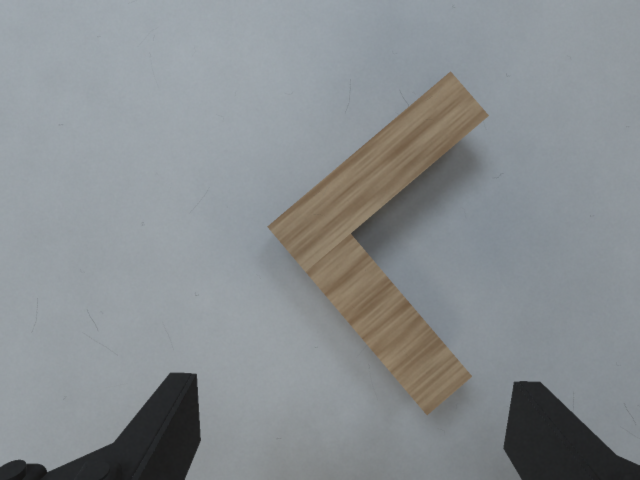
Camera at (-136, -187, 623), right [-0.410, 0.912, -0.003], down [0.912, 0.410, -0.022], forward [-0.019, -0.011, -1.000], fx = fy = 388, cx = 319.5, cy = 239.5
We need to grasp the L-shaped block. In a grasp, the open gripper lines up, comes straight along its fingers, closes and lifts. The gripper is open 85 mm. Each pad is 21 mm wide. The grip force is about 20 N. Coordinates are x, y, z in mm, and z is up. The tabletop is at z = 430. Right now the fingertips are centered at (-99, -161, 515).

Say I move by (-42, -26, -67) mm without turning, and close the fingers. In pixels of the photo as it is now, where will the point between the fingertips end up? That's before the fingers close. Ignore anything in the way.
(327, 239)

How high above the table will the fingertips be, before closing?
18 mm

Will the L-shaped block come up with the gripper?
Yes.
